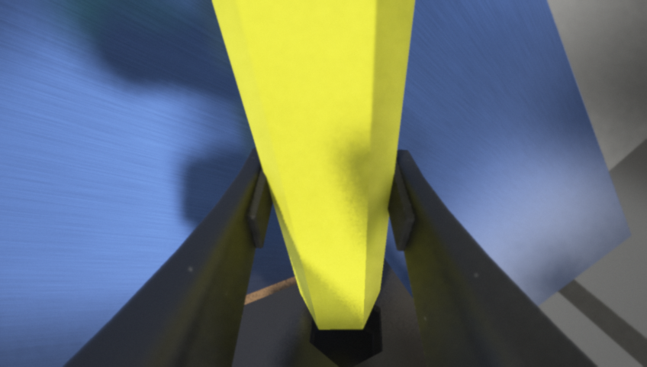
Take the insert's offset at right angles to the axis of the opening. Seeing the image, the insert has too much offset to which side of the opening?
The left
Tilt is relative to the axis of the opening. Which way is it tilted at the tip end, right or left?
right
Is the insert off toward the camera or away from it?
away
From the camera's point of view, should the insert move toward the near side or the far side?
Toward the near side.
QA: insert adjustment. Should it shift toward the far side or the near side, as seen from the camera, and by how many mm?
Near side, 8 mm
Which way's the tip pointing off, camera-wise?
Away from the camera.
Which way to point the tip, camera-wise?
Toward the camera.
